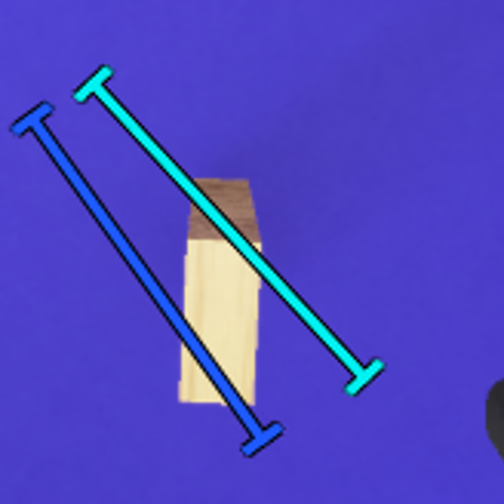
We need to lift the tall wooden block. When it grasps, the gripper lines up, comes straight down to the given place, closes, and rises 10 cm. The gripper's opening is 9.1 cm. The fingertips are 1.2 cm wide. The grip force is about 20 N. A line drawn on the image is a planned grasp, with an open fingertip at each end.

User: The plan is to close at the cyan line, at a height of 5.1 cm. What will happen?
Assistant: A finger catches its edge, and pushes it aside.
